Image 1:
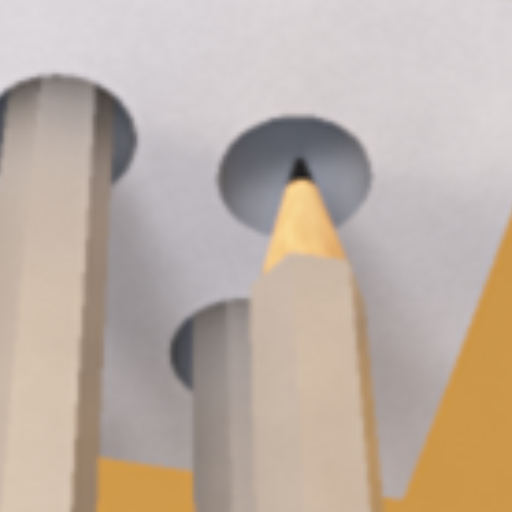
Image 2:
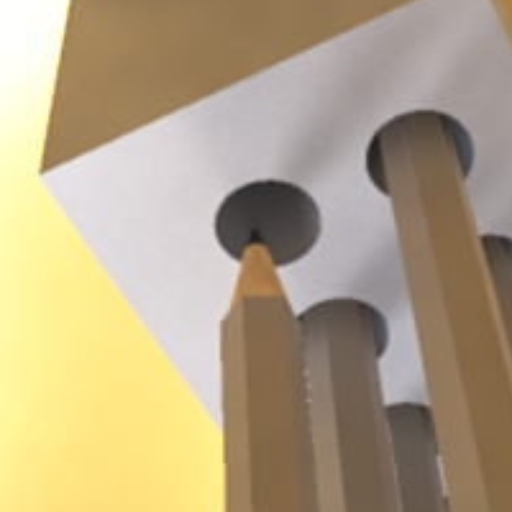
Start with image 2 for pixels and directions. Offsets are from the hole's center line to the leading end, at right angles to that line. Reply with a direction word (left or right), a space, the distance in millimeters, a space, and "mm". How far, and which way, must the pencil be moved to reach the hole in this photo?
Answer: right 1.7 mm

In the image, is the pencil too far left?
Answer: Yes

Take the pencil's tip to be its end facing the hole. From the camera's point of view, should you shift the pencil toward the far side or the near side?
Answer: The near side

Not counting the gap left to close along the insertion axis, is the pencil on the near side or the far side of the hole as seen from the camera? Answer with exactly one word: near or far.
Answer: far
